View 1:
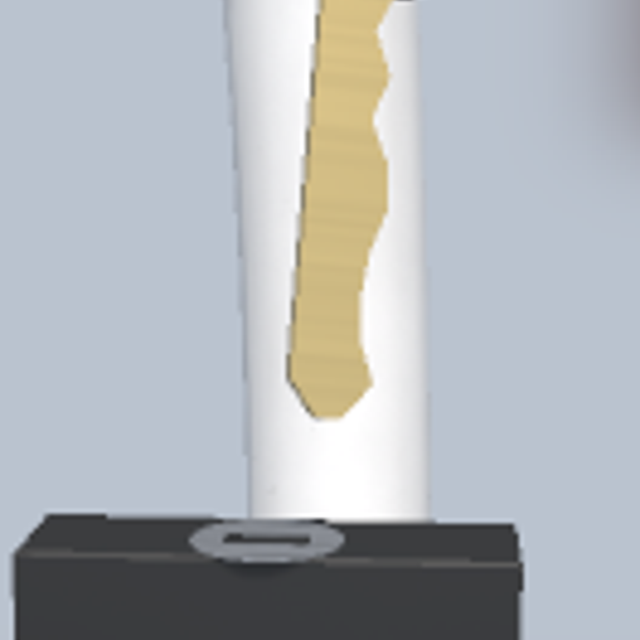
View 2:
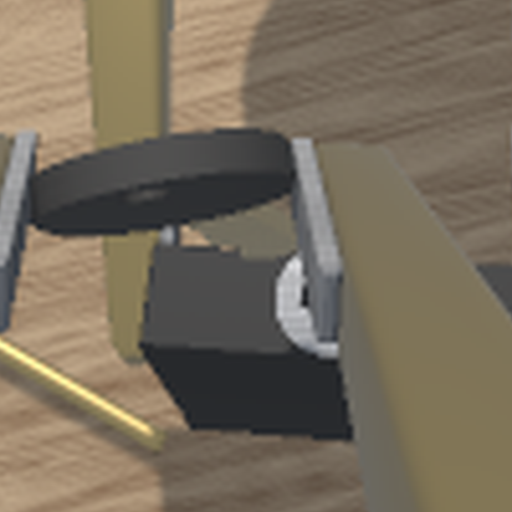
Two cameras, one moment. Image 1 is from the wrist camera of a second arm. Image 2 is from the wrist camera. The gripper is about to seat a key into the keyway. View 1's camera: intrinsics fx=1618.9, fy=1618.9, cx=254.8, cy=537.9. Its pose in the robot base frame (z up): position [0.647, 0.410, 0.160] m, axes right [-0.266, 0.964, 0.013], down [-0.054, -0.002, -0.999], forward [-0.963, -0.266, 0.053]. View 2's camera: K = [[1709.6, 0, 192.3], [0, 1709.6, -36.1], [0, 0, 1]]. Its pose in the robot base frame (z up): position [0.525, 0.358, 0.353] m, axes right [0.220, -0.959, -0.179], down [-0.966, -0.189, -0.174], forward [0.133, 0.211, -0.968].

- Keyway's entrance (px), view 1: (267, 539)
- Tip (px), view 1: (326, 418)
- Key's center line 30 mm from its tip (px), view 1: (359, 38)
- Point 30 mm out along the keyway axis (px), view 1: (264, 167)
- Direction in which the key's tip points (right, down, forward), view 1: [-0.08, 1.00, 0.04]
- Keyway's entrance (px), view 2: (334, 298)
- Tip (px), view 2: (278, 245)
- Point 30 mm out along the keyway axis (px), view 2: (304, 193)
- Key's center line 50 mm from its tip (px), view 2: (142, 174)
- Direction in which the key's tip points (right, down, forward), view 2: [0.25, 0.26, 0.93]
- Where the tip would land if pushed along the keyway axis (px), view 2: (290, 279)
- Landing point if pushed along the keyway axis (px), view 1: (325, 547)

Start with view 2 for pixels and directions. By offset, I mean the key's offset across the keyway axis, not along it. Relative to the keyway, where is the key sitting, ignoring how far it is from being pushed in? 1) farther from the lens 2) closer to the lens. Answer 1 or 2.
1

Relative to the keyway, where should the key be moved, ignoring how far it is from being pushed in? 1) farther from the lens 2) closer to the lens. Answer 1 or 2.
2

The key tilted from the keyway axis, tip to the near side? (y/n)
No

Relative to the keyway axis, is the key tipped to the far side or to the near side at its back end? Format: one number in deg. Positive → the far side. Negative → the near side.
-12

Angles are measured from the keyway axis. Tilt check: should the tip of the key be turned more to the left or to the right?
left

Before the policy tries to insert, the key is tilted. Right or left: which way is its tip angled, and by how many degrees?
Right, 9 degrees

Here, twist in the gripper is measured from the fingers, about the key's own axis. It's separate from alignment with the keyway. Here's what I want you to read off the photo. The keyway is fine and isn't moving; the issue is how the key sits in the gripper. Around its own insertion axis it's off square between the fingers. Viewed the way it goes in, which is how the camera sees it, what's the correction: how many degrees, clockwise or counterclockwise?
11 degrees clockwise

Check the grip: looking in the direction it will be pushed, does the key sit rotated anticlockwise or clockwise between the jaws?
It sits rotated anticlockwise between the jaws.

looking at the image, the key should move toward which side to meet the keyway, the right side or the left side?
the right side

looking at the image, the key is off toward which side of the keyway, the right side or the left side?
the left side
